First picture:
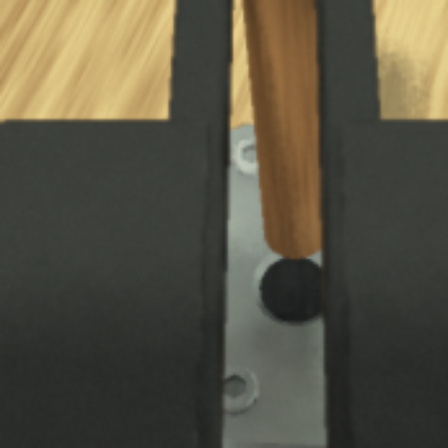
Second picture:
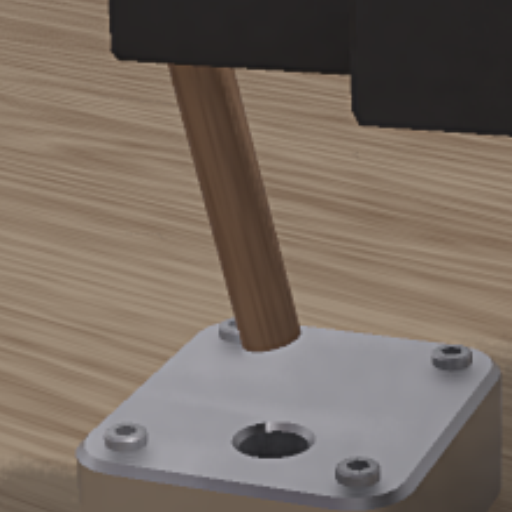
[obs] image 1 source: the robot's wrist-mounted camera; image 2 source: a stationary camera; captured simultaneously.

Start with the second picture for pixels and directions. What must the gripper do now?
Tilt the held cylinder's top 11.3 deg right, pivoting on its bottom. Then push it straight in.

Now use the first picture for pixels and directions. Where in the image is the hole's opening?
(295, 285)

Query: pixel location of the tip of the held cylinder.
(296, 232)

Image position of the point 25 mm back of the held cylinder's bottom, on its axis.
(282, 34)

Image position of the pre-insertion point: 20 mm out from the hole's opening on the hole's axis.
(297, 181)

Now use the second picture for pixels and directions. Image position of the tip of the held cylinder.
(271, 338)

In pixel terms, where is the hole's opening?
(273, 439)

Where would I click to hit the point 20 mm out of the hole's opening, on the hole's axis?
(265, 257)

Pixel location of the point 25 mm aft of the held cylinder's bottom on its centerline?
(211, 107)

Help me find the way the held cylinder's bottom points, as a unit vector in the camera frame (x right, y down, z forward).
[0.24, 0.92, 0.32]

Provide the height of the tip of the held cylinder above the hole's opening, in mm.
11 mm

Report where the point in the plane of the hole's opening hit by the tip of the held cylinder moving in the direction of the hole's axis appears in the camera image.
(276, 440)

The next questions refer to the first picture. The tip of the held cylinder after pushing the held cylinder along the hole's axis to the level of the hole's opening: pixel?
(295, 288)
